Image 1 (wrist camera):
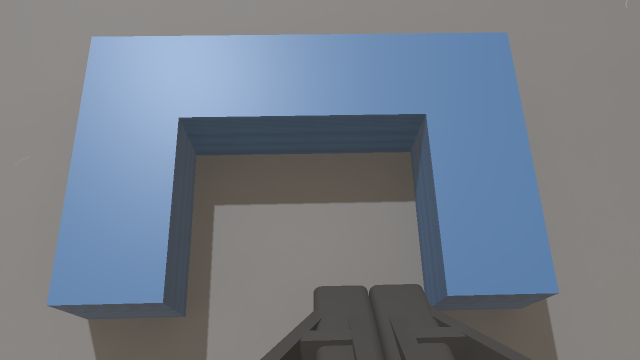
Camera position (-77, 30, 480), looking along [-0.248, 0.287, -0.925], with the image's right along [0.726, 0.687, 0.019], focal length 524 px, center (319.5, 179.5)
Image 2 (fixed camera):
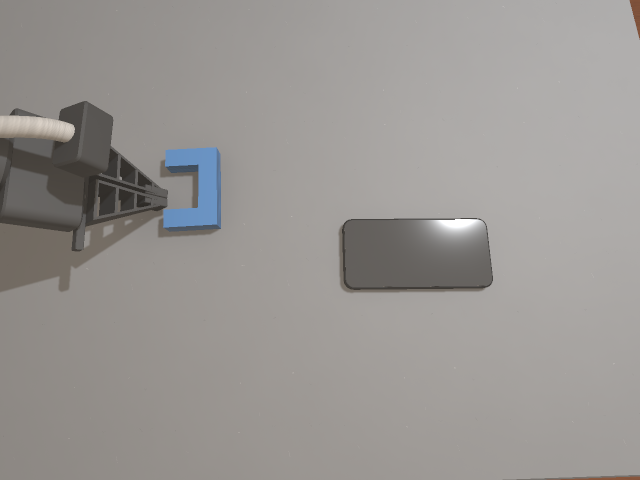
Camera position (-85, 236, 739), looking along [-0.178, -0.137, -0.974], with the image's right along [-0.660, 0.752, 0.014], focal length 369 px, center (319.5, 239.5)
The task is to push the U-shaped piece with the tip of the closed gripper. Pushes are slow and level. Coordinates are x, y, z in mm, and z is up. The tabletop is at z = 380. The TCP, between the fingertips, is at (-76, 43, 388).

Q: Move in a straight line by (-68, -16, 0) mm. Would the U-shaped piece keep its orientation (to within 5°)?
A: No
